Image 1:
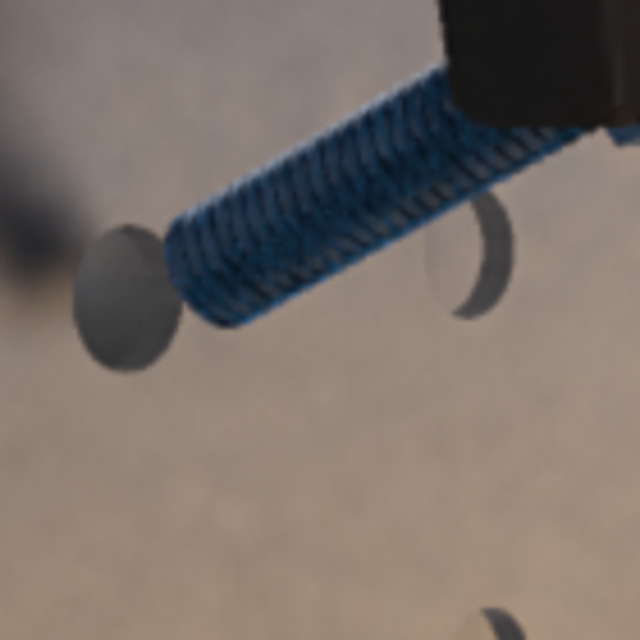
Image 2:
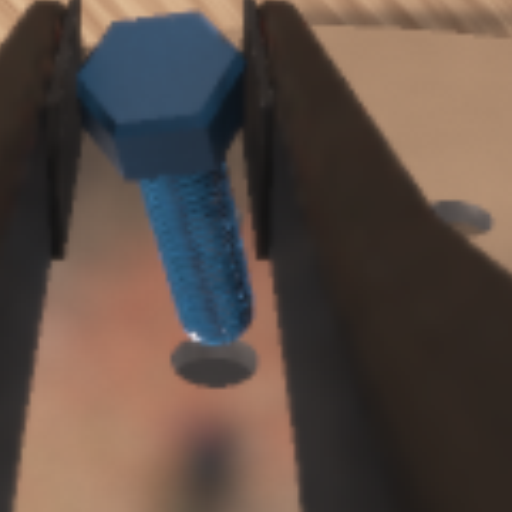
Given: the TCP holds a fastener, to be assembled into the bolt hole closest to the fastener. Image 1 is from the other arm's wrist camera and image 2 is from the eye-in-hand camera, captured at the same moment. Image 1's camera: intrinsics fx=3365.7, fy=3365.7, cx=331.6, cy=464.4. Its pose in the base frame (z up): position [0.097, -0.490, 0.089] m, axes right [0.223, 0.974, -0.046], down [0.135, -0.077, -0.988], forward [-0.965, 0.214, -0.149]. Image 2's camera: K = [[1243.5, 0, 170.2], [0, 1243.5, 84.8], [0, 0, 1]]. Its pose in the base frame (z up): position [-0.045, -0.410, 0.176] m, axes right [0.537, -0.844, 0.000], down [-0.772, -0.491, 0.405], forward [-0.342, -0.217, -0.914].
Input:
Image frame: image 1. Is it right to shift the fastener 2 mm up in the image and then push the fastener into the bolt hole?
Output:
Not yet. That move goes the wrong way. Tilt the fastener's rear end 26 degrees down in the image and 6 degrees toward the camera, pivoting on its tip. Move the fastener 2 mm down in the image. Then slide it straight in.
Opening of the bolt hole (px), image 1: (128, 299)
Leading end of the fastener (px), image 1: (206, 273)
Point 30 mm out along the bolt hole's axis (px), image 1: (486, 320)
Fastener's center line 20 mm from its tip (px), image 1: (453, 132)
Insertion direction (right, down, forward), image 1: [-0.71, -0.07, 0.70]
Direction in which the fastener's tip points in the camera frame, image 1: [-0.73, 0.37, 0.58]
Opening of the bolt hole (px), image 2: (214, 360)
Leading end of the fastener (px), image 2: (217, 311)
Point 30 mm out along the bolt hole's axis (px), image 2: (219, 100)
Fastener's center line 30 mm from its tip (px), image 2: (171, 127)
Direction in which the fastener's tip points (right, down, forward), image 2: [0.16, 0.65, 0.75]
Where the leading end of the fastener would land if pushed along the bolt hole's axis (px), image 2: (216, 371)
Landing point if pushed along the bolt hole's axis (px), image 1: (126, 269)
